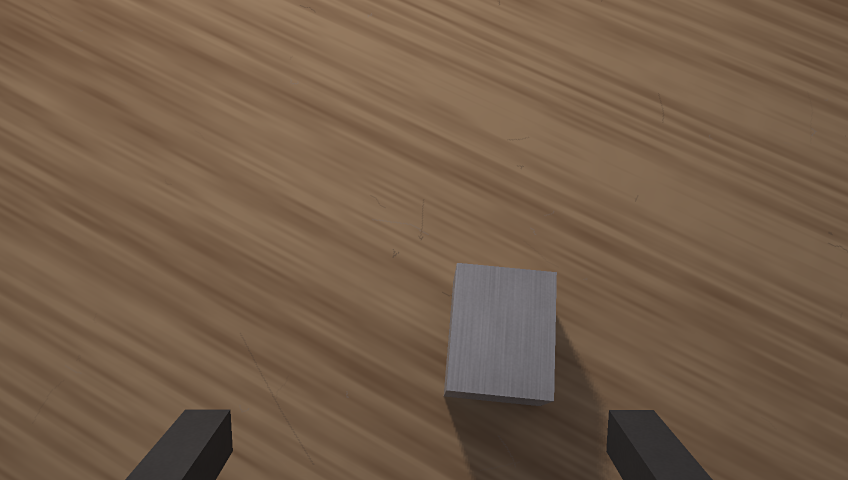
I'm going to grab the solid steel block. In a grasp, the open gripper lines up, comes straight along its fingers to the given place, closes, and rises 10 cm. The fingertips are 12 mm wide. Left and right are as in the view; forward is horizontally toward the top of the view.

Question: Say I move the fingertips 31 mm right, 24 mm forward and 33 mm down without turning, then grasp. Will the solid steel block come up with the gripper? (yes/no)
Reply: no

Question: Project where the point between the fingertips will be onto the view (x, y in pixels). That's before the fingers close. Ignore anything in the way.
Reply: [513, 355]

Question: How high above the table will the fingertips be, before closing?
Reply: 29 mm
